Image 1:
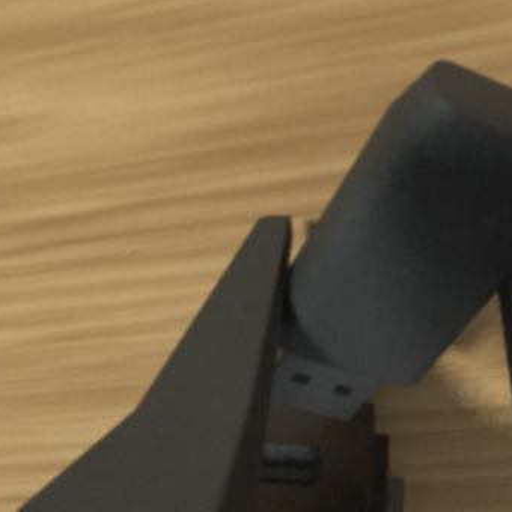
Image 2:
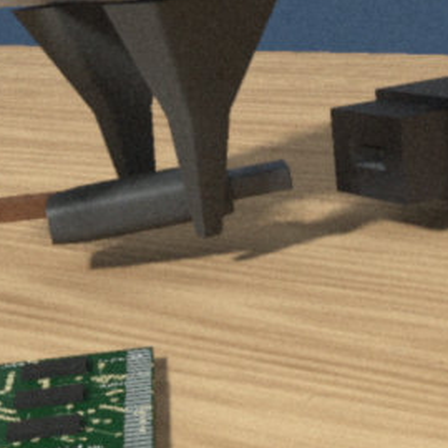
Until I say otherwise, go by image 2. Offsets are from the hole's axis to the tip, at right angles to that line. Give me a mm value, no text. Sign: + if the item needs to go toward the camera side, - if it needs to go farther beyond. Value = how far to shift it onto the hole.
5.0

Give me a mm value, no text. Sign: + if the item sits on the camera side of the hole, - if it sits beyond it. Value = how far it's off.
-5.0

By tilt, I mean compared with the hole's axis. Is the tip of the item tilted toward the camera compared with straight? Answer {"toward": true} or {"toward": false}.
{"toward": true}

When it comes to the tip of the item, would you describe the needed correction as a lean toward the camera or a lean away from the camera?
Away

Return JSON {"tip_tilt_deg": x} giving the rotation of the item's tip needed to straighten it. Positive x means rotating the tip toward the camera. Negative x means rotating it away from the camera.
{"tip_tilt_deg": -27}
